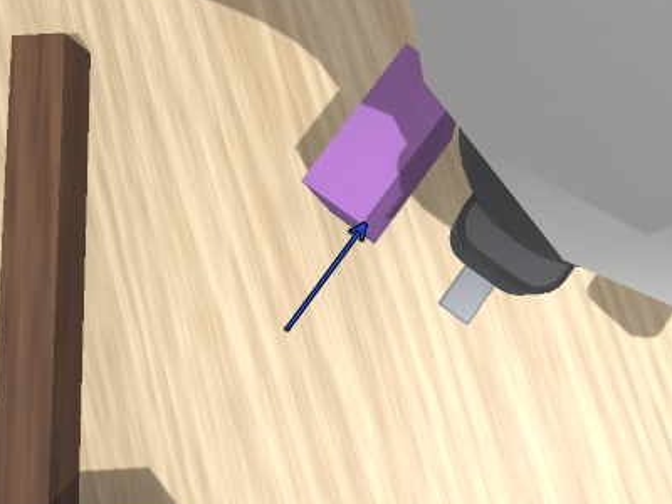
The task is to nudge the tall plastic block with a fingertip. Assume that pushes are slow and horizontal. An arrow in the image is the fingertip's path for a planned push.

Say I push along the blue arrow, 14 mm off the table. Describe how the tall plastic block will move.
It slides along with almost no turn.
